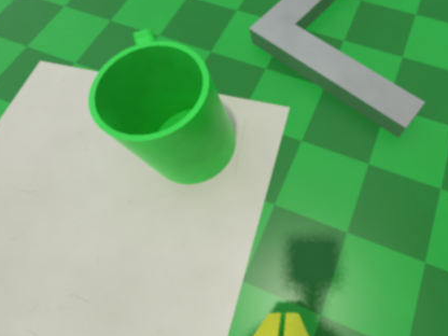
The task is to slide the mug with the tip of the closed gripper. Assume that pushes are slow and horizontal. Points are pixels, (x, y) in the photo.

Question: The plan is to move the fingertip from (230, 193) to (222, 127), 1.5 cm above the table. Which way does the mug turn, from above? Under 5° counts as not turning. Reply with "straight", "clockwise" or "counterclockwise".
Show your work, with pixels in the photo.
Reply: In the photo, it goes mostly up.
The center of mass is at (176, 117). Projected to the push's height, it's at (186, 129).
The push's line passes right of the center of mass.
Pushing up, right of the center of mass, turns it counterclockwise.
Answer: counterclockwise
